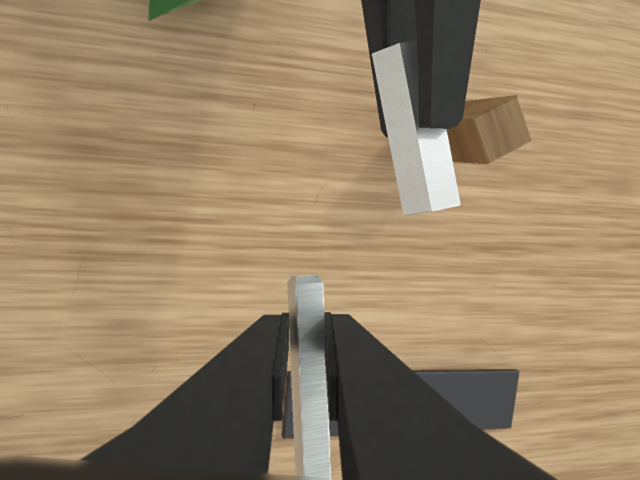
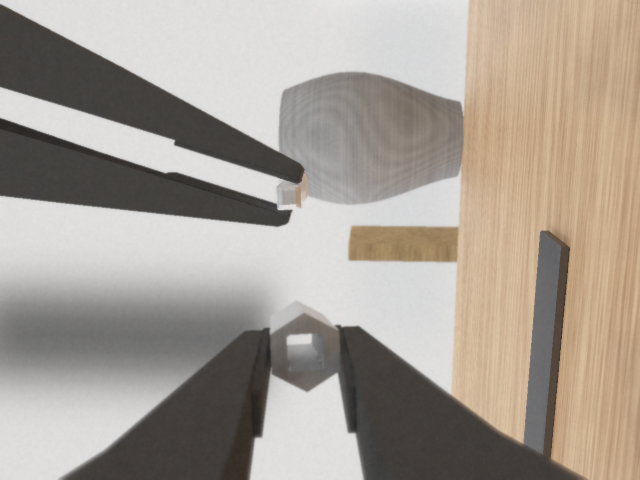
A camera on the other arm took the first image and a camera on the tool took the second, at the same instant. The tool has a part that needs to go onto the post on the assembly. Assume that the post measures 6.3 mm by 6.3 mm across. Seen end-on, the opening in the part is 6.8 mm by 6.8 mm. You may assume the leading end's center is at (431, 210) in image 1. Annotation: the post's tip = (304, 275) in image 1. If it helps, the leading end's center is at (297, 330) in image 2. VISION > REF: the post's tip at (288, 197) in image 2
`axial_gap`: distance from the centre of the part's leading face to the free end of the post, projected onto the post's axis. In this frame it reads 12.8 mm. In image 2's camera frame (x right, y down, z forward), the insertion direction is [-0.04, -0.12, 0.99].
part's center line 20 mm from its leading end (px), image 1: (415, 124)
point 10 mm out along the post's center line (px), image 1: (302, 229)
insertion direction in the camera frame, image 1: [0.04, 1.00, 0.06]
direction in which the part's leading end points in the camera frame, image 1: [0.20, 0.98, 0.06]
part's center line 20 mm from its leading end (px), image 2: (301, 340)
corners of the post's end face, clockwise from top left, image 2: (278, 188), (298, 187), (299, 207), (279, 208)
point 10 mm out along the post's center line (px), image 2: (288, 199)
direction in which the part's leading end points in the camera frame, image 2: [-0.08, 0.03, 1.00]
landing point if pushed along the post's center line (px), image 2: (297, 317)
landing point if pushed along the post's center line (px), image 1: (433, 264)
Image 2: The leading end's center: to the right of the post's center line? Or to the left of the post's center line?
right
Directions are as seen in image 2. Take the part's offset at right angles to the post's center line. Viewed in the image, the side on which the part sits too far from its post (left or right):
Right
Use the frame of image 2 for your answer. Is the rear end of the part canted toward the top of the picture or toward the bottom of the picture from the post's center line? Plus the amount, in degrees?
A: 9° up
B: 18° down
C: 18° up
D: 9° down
A
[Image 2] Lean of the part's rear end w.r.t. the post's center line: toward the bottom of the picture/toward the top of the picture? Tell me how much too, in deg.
9° up
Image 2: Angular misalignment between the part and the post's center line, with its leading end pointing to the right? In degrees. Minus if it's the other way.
-3
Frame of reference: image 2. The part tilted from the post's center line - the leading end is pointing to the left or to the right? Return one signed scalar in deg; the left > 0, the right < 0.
+3
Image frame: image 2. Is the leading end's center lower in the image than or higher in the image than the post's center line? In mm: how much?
32.0 mm lower
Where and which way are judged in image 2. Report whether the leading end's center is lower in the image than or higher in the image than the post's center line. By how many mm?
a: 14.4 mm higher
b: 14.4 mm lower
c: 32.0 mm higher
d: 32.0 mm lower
d
